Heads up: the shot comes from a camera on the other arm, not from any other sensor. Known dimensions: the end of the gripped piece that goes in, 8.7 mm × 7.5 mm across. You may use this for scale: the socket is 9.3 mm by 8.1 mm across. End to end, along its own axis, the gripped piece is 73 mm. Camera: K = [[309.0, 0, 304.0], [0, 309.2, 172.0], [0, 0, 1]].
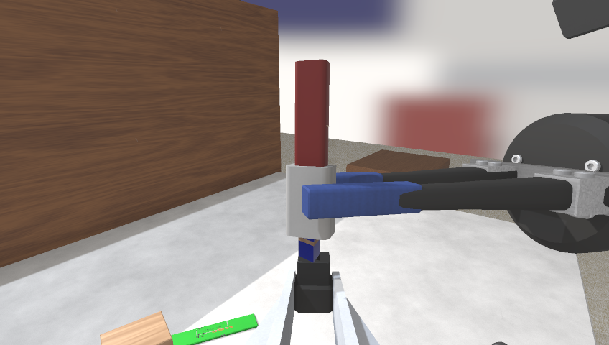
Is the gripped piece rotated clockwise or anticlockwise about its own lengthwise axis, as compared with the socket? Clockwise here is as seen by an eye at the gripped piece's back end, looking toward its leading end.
Clockwise
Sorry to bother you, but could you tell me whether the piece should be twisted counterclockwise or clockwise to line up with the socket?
Counterclockwise
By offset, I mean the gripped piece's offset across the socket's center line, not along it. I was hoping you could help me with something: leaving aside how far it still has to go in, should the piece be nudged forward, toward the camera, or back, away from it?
back
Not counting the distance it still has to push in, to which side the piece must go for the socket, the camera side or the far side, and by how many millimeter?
To the far side, 23.6 mm.
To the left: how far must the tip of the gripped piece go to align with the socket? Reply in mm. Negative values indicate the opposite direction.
-1.4
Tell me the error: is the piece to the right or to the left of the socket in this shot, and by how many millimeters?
To the left, 1.4 millimeters
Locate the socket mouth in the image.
(313, 256)
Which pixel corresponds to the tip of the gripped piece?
(310, 257)
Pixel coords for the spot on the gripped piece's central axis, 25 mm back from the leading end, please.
(311, 194)
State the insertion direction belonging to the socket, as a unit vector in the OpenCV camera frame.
[-0.01, 0.99, 0.13]
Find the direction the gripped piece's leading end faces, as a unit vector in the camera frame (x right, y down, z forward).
[-0.01, 0.99, 0.13]
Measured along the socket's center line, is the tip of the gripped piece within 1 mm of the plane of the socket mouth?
No
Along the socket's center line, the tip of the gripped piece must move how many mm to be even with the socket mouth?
9.1 mm
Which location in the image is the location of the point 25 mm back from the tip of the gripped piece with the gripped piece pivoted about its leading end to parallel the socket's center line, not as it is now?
(311, 194)
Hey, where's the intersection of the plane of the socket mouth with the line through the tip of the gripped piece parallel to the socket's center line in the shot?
(310, 279)
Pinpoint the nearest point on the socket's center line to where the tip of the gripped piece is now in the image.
(314, 237)
